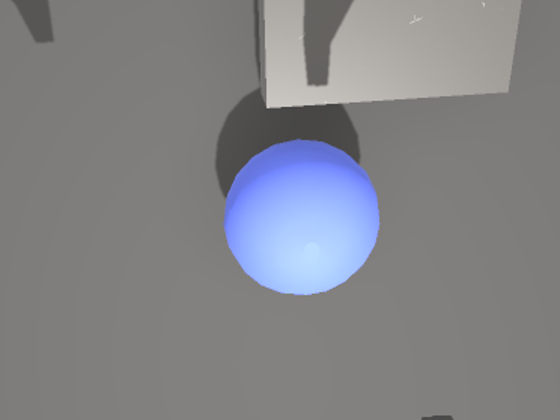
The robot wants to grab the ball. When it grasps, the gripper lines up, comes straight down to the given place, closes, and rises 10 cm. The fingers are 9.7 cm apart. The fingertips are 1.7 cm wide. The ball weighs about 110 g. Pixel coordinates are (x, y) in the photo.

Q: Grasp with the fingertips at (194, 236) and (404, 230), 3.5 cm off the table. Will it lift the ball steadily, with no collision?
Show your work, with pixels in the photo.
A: Way in: clear.
The fingers overlap it by 3.5 cm from their tips.
Width at the pads: 6.9 cm
Once gripped, the pads press on it head-on.
Weight: about 110 g
Center of mass: (300, 218), 0.8 cm horizontally from the middle of where it's gripped
The pads can hold that.
Answer: Yes
